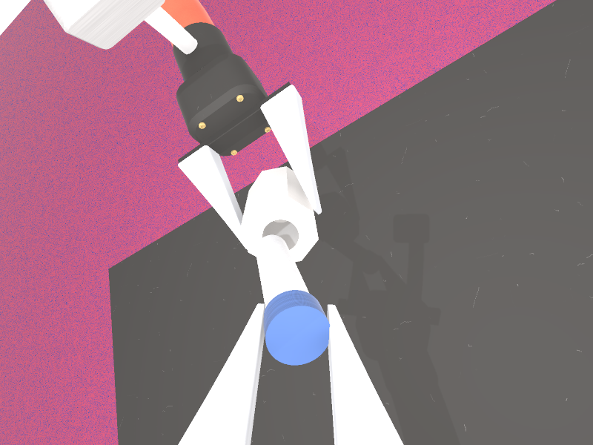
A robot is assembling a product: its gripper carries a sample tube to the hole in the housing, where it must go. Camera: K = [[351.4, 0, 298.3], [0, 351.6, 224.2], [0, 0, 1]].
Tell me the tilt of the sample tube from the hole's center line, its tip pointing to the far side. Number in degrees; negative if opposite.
11
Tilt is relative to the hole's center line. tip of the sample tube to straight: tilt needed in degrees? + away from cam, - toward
-11°
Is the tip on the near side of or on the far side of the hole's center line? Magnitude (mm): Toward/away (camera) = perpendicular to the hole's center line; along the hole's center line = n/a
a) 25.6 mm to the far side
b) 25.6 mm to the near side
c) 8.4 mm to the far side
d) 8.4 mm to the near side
c
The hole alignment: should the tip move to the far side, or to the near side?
Near side
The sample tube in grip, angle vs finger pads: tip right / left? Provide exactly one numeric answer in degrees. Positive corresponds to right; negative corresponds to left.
-11
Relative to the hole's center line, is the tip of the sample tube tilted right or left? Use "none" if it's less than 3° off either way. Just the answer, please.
Left
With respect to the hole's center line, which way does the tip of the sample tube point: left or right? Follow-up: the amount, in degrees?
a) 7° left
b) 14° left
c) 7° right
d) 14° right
a
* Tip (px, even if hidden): [271, 249]
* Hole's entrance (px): [280, 236]
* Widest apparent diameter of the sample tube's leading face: 29 px
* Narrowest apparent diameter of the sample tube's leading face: 27 px
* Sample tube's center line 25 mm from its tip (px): [275, 263]
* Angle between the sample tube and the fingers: 20°
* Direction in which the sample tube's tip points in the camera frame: [-0.17, -0.25, 0.95]
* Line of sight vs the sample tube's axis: 19°
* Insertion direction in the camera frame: [-0.05, -0.43, 0.90]
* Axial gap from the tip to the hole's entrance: 2.2 mm
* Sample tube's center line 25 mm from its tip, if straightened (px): [270, 271]
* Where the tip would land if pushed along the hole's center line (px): [271, 247]
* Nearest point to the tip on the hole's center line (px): [280, 237]
